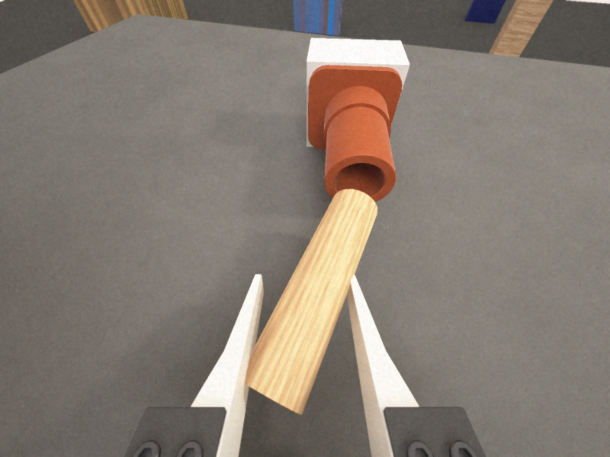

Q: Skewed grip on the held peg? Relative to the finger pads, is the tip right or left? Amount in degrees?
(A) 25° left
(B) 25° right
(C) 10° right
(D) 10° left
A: B
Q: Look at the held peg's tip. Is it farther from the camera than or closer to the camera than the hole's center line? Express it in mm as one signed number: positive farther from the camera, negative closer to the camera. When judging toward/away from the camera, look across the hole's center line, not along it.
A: -0.6
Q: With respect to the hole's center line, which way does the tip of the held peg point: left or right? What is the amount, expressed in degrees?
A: Right, 20°
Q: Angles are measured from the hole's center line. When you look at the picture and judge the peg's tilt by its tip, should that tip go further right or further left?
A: The tip should go further left.
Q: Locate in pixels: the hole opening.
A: (359, 183)
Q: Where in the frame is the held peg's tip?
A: (354, 206)
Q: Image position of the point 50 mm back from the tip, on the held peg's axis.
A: (309, 305)
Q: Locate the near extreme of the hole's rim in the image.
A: (358, 164)
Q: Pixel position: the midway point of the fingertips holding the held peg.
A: (304, 282)
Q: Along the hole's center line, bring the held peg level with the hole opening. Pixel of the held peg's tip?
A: (353, 182)
